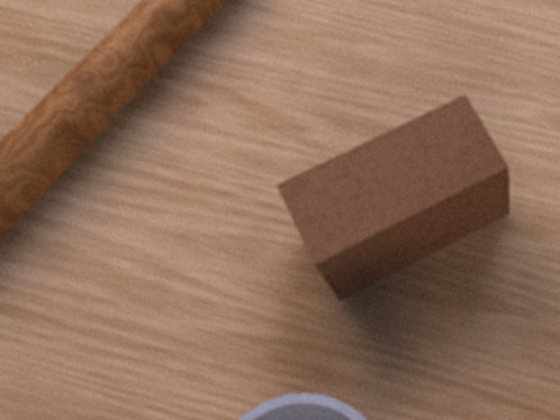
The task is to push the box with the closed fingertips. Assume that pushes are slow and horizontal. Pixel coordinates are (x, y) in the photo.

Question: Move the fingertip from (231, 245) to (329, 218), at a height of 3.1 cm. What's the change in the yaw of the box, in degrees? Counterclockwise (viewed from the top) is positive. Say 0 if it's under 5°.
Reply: 0

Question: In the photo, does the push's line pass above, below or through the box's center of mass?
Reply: Through it

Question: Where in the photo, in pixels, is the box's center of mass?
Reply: (400, 200)

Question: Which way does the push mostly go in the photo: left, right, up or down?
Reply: right
